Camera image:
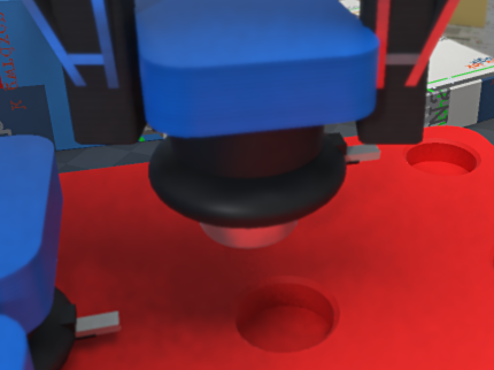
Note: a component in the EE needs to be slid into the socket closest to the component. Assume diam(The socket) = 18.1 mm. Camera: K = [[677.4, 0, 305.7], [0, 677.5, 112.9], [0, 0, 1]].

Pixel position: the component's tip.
(249, 219)

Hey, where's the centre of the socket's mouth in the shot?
(284, 311)

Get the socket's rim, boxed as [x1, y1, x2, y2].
[234, 279, 334, 348]

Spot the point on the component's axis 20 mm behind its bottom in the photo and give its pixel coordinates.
(247, 119)

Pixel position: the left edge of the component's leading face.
(202, 220)

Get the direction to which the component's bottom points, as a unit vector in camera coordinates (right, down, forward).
[-0.02, 0.90, 0.43]

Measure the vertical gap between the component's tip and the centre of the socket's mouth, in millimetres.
16

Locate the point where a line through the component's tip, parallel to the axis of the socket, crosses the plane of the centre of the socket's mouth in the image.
(252, 288)

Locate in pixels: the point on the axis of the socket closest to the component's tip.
(283, 240)

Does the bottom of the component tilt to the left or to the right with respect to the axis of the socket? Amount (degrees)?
1 deg left

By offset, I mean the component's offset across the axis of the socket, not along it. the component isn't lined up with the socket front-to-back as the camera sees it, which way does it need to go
forward, toward the camera

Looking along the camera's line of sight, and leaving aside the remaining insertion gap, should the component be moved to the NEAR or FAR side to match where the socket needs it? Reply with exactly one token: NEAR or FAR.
NEAR

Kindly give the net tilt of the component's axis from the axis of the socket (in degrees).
1
